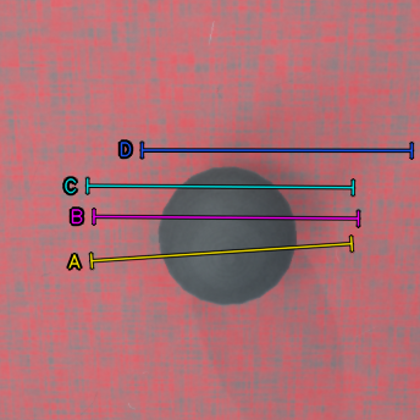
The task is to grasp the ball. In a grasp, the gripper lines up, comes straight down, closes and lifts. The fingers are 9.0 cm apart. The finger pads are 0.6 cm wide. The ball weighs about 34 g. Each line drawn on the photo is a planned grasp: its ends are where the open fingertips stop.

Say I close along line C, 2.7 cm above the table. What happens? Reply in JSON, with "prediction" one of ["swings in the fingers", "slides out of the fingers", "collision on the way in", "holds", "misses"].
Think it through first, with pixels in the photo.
Open fingertips: [87, 185] and [353, 187]
Way in: clear.
The fingers overlap it by 1.5 cm from their tips.
They meet a corner or a slope.
That's too steep for friction to hold.
Answer: {"prediction": "slides out of the fingers"}
